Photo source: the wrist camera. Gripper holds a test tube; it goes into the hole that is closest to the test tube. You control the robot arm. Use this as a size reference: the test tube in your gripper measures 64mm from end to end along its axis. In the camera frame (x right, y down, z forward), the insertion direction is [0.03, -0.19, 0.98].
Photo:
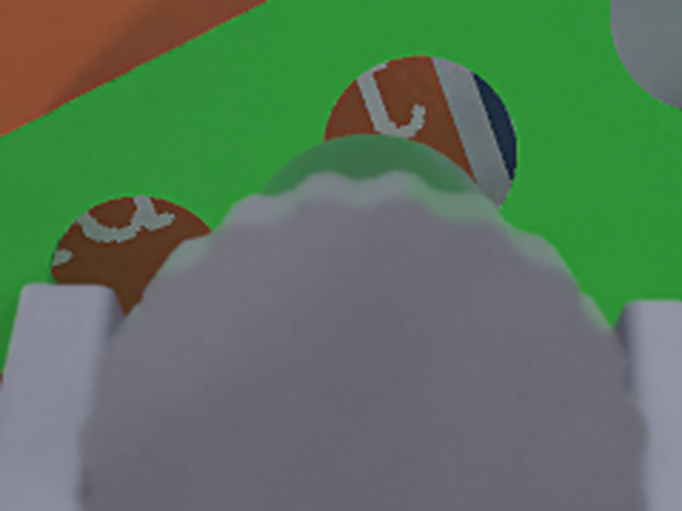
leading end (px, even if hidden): [371, 264]
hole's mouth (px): [419, 155]
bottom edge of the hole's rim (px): [419, 251]
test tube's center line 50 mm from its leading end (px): [367, 408]
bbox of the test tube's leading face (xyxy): [251, 146, 490, 379]
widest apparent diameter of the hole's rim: 197 px
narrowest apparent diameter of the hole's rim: 194 px
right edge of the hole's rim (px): [517, 155]
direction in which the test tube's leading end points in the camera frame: [-0.02, -0.19, 0.98]
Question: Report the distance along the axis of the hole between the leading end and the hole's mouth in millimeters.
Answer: Hard to tell from nearly end-on: roughly 52 to 74 mm. A side view would help.
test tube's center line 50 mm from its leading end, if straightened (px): [330, 408]
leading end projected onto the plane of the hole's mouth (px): [396, 175]
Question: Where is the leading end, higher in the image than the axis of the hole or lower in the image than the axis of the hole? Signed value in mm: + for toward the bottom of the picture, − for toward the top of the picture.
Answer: 3.1
